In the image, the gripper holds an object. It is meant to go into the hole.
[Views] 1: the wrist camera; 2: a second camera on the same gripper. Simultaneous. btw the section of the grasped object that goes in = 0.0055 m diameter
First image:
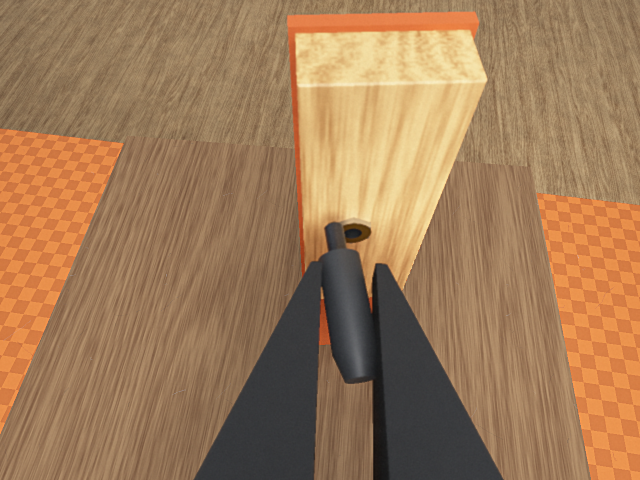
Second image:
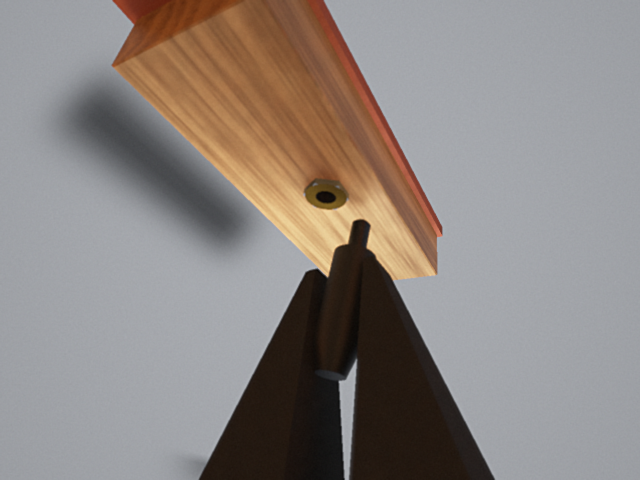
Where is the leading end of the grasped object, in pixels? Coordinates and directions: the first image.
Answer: (332, 225)
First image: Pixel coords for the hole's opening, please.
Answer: (352, 233)
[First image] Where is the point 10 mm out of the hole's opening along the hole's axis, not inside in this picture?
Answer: (355, 261)
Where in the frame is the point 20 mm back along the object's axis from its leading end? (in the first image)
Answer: (344, 288)
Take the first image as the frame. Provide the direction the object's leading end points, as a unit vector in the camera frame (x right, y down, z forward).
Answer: [-0.14, -0.87, 0.48]
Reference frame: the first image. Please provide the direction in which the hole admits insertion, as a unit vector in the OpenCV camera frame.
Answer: [-0.05, -0.86, 0.51]
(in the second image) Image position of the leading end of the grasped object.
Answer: (361, 222)
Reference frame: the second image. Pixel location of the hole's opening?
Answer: (325, 197)
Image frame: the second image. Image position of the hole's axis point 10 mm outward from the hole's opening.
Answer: (321, 226)
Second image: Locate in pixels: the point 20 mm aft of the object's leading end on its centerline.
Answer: (349, 284)
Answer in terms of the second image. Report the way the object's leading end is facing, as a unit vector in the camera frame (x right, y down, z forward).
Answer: [0.21, -0.84, 0.49]
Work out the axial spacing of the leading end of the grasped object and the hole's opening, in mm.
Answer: 3.3
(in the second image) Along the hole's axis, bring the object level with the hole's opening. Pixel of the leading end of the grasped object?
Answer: (362, 213)
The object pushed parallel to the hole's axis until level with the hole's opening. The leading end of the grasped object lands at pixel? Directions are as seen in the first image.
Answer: (332, 215)
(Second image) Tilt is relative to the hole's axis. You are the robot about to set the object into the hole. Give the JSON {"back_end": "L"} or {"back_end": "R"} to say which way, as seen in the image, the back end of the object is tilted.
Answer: {"back_end": "L"}
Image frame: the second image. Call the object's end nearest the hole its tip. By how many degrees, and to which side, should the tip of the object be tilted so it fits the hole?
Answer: 5° to the left
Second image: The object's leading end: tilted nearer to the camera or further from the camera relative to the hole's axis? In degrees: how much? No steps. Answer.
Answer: 1° nearer
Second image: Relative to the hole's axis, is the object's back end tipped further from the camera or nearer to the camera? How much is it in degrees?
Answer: 1° further
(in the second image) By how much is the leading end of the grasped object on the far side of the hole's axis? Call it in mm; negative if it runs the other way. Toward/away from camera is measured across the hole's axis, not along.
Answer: 5.7
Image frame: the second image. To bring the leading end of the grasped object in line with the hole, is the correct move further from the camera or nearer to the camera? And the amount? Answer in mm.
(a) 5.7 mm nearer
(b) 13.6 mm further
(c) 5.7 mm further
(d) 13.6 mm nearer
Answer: a
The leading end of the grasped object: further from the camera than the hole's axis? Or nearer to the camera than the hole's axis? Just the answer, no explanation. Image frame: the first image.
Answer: Nearer
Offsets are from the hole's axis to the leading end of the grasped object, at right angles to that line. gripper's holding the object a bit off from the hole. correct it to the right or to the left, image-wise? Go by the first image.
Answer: to the right
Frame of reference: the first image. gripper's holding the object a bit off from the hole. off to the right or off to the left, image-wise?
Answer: to the left
